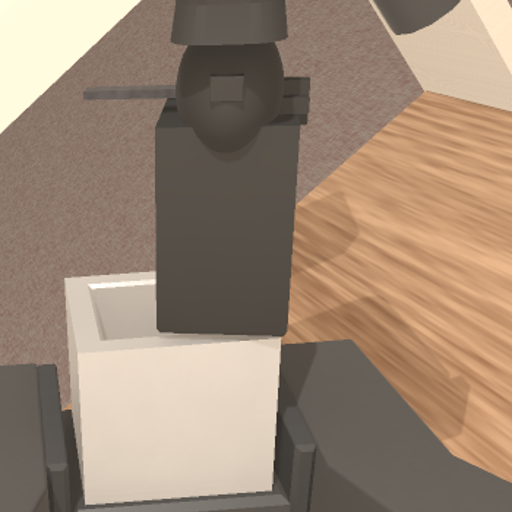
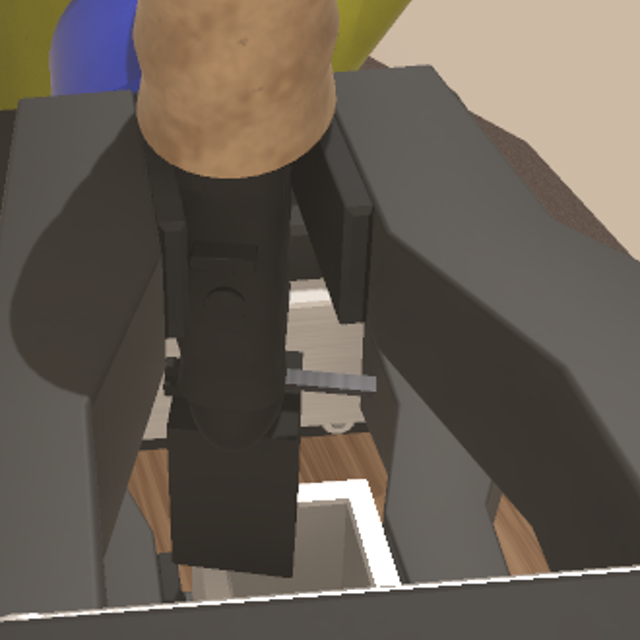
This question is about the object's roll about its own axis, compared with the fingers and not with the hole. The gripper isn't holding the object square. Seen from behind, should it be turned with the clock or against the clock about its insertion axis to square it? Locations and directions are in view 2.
It should be turned against the clock.

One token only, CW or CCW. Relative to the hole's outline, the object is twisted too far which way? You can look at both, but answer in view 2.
CW

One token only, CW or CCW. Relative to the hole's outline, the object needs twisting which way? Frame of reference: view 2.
CCW

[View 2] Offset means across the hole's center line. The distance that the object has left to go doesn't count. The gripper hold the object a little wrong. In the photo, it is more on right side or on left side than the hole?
Left side

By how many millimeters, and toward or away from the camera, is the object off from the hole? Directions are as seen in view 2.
2.8 mm away from the camera.

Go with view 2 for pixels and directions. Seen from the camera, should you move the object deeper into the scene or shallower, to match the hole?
Shallower

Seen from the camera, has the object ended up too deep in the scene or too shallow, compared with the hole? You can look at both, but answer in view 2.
Too deep
